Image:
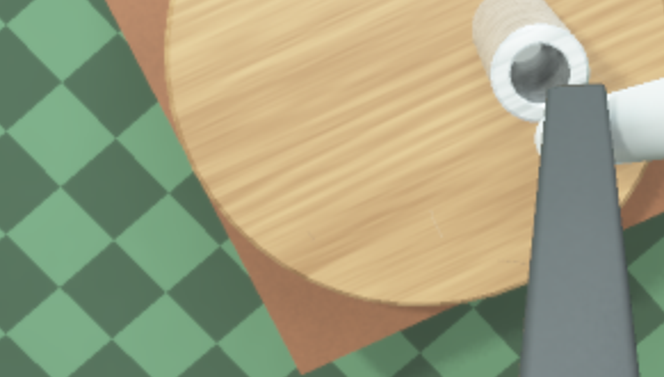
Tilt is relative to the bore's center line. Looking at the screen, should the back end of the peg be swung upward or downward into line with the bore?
downward
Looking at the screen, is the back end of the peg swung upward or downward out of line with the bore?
upward
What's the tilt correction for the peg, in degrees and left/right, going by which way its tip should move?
6° right
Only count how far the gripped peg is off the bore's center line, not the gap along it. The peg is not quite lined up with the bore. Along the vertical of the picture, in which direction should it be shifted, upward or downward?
Upward
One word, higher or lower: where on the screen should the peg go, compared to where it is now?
higher
